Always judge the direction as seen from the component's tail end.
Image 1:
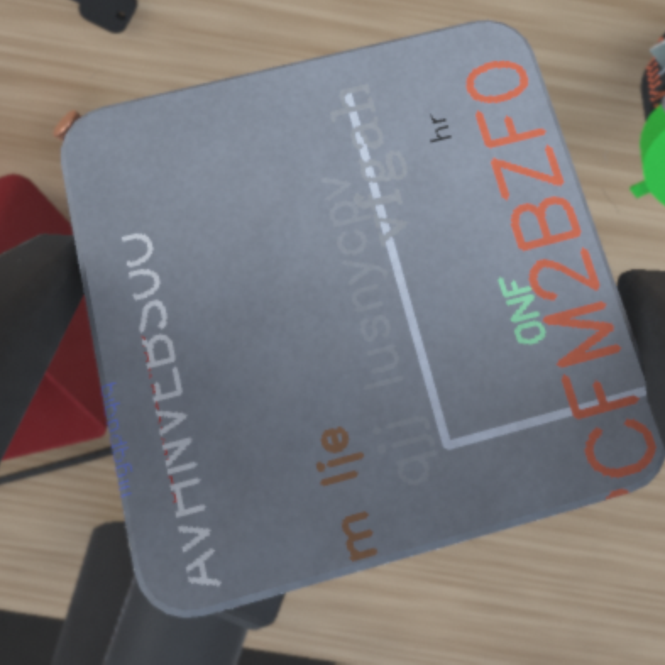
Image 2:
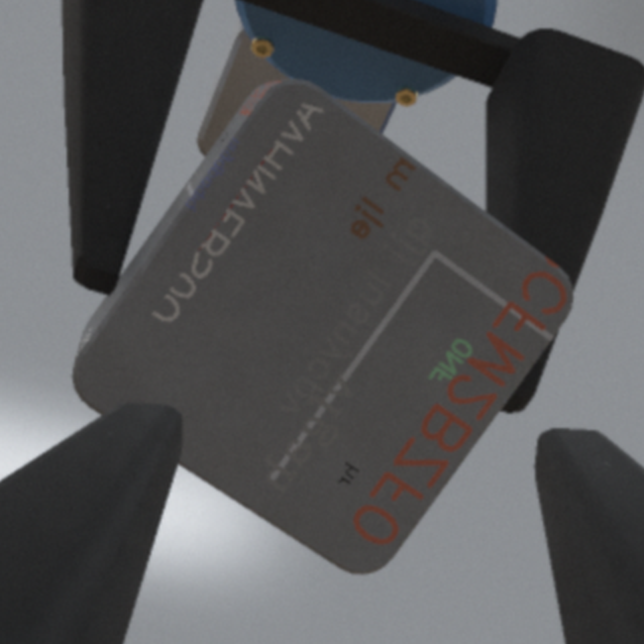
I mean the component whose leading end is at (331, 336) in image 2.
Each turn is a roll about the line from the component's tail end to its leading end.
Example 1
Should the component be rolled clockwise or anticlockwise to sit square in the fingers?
Clockwise
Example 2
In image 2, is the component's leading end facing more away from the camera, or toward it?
Toward
